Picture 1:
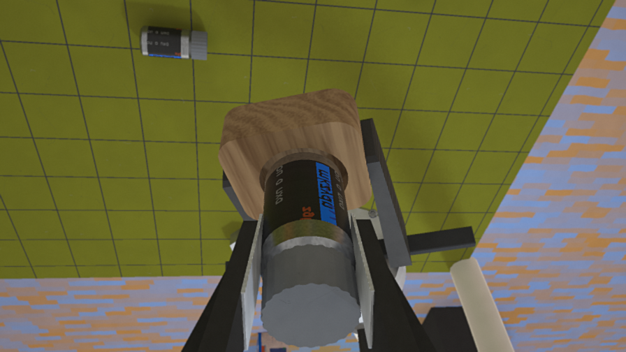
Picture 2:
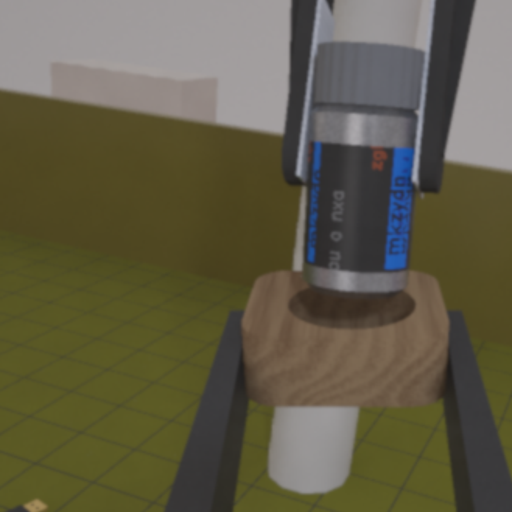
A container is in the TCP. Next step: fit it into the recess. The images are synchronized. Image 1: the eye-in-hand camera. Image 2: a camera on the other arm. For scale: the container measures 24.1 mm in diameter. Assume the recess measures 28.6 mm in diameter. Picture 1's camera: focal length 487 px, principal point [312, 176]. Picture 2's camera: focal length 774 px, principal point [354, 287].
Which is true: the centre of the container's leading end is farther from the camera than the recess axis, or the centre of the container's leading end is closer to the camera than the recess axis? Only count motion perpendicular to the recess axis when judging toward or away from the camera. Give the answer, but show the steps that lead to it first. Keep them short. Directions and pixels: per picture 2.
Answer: Picture 2: leading end at [354, 289], recess at [352, 303]
Picture 1: leading end at [303, 180], recess at [303, 180]
Let g be the gap along the axis, d the offset away from picture 2's camera, and s the offset to the right in picture 2
s ≈ 0.5 mm
In picture 2 it looks 3.2 mm out along the axis: 0.93 g + 0.38 d = 3.2
In picture 1 it looks 0.0 mm out along the axis: 0.73 g - 0.67 d - 0.16 s = 0.0
Solving: g = 2.4 mm, d = 2.5 mm
=> Farther
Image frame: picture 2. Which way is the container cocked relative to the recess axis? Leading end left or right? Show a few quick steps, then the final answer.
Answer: Leading end at [354, 289]
50 mm back along its center line: [370, 59]
If it were straight, that would be at [354, 59]
The difference has a component of 17.2 px right
At about 4.81 px/mm, that's 17.2 / 4.81 = 3.6 mm
Its tail end leans asin(3.6 / 50) = 4° that way, so its leading end points left
=> Left
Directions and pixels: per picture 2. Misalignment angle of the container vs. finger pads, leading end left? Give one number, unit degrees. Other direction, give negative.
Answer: 2
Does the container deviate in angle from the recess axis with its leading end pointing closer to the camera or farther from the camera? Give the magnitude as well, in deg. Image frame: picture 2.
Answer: 10 deg closer
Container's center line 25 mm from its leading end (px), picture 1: [306, 235]
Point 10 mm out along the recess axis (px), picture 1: [303, 204]
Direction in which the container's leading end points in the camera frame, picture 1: [-0.05, -0.59, 0.81]
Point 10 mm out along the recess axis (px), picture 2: [351, 261]
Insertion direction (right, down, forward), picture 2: [0.00, 0.93, 0.36]
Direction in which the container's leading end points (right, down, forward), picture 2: [-0.07, 0.98, 0.20]
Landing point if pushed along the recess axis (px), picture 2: [354, 299]
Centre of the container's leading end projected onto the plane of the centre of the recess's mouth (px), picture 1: [303, 175]
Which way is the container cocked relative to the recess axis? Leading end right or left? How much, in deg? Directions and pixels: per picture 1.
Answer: 2 deg left
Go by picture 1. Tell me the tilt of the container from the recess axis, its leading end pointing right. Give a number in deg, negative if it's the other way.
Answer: -2
